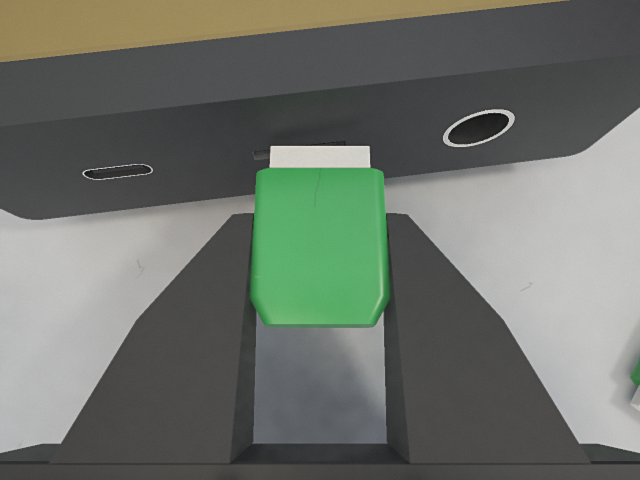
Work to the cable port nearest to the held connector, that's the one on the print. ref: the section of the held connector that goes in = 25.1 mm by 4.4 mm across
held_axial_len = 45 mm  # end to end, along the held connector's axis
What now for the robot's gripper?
Swing the held connector's tail end 7° to the right and 3° away from the viewer, pivoting on its leading end. Shift the held connector 5.2 mm to the left and 5.2 mm away from the viewer. Then slide it straight in.
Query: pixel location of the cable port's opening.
(300, 150)
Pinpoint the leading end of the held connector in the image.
(319, 150)
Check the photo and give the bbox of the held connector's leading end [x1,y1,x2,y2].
[270, 145, 369, 154]
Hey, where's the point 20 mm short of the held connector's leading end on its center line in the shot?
(319, 222)
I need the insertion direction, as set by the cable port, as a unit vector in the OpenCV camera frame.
[-0.13, -0.95, 0.28]
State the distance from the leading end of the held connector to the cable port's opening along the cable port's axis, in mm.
3.4
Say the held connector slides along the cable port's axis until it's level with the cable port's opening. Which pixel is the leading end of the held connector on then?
(318, 138)
